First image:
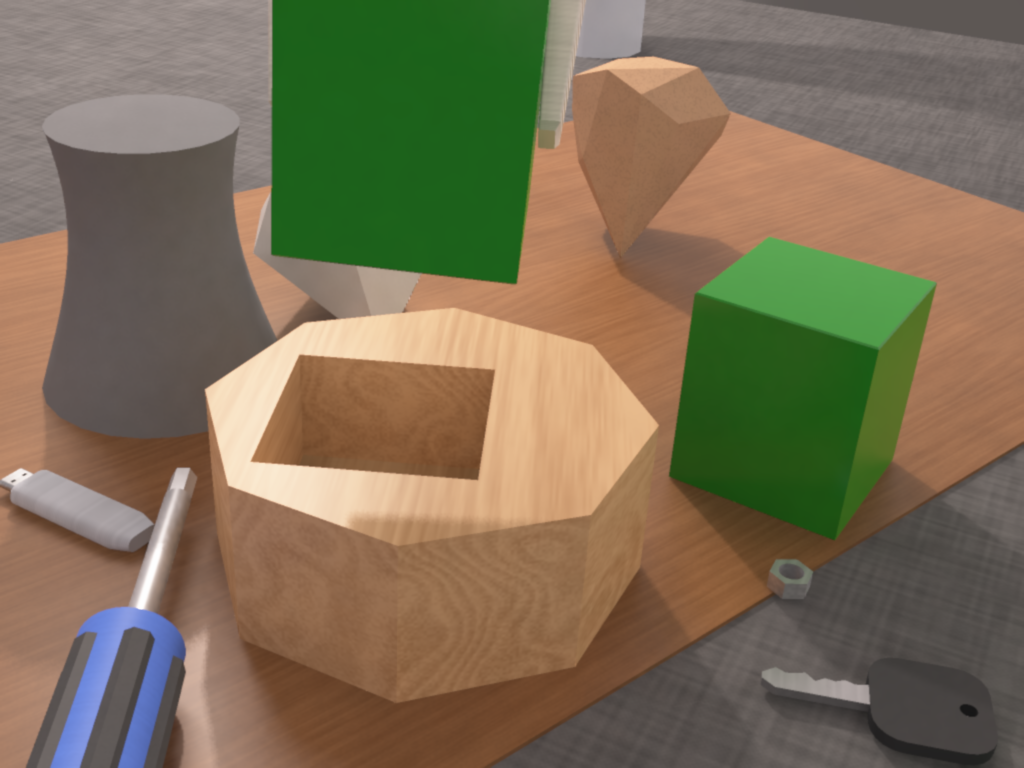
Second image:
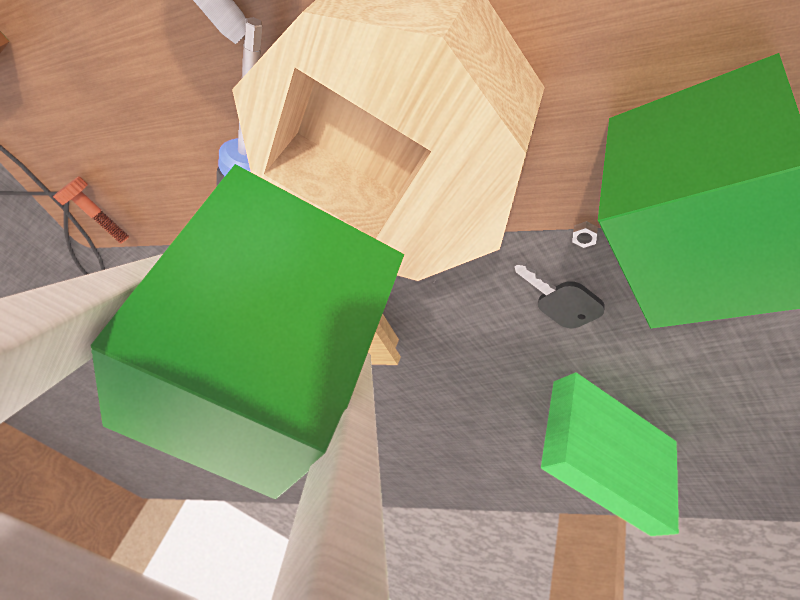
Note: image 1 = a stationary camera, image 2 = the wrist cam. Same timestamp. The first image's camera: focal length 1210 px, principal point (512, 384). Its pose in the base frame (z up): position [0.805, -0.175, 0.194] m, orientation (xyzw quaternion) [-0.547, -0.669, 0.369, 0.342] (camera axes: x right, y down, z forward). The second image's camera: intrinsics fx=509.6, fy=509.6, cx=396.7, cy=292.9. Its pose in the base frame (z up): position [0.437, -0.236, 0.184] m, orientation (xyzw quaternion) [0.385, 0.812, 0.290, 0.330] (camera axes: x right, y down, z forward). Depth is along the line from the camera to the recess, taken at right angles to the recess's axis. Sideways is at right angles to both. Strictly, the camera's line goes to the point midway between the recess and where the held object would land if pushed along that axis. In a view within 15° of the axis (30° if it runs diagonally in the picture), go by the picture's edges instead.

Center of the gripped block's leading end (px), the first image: (410, 225)
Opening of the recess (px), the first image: (381, 412)
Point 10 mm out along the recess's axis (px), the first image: (381, 375)
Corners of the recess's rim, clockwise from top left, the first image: (299, 354), (495, 369), (478, 480), (250, 462)
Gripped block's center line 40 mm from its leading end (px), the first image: (422, 41)
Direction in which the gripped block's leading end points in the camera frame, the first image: [-0.10, 0.87, 0.48]
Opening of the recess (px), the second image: (340, 163)
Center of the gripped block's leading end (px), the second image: (299, 260)
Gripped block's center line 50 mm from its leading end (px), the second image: (219, 405)
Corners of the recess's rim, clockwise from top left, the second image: (294, 67), (431, 151), (375, 239), (263, 174)
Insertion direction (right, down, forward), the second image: [0.31, -0.72, 0.61]
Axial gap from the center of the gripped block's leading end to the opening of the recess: 47.4 mm
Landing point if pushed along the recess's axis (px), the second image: (356, 170)
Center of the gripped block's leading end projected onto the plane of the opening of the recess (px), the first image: (408, 411)
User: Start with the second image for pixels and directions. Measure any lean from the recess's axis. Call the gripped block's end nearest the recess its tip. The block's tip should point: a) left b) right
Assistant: b
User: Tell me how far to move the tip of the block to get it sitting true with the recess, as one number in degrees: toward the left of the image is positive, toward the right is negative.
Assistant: -2.6°
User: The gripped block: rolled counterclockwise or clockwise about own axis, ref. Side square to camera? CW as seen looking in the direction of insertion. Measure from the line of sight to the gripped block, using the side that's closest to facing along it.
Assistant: Counterclockwise
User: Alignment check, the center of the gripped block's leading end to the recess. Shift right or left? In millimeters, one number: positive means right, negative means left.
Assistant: -5.9
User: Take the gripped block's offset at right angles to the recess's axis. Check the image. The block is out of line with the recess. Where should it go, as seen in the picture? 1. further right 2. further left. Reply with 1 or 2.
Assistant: 2
